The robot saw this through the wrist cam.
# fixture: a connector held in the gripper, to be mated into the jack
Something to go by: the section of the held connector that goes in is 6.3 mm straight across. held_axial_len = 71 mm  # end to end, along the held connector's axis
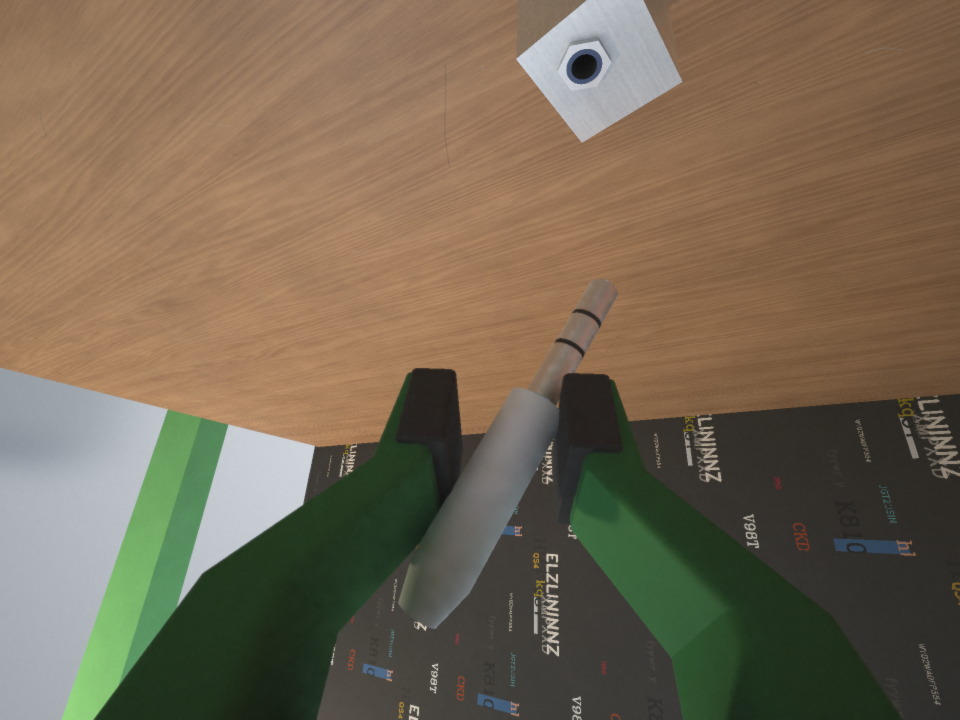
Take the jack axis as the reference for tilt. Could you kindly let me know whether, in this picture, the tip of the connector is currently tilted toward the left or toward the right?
The tip is tilted toward the right.
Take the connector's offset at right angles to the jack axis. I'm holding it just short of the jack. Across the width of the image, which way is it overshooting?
To the right.
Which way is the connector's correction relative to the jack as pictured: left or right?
Left
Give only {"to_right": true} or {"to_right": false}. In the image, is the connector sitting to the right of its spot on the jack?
{"to_right": true}
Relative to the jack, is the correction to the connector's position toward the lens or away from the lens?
Toward the lens
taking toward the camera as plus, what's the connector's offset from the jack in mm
-1 mm
